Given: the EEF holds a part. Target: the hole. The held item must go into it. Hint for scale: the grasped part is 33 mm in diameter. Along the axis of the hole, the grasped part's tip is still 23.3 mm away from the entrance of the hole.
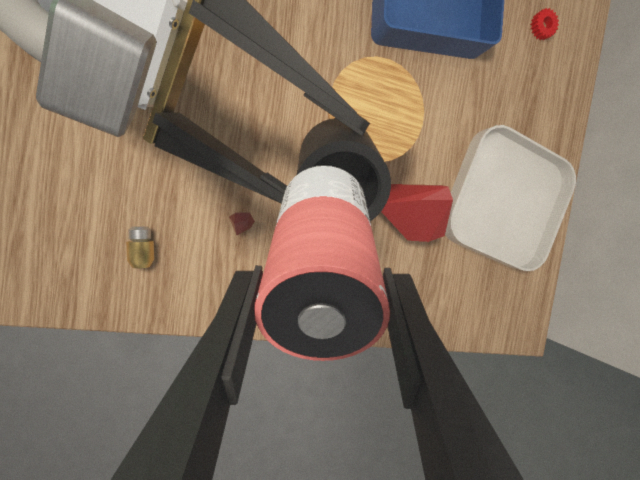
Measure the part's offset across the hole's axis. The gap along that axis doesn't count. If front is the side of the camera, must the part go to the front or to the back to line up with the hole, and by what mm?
To the back, 4 mm.
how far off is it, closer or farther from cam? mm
closer, 4 mm
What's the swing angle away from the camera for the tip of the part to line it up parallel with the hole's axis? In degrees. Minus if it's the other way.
1
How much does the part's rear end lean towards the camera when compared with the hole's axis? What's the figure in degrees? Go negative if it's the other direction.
-1
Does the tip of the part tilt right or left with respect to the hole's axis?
right
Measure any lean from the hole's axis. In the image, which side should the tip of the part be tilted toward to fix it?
Left
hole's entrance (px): (343, 189)
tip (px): (324, 205)
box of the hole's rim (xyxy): [307, 154, 378, 220]
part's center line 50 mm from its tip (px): (322, 288)
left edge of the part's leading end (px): (284, 209)
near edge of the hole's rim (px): (339, 154)
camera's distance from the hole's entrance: 15.2 cm
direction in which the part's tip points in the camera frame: [0.02, -0.55, 0.84]
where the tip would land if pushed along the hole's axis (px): (322, 183)
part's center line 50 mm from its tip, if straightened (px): (328, 285)
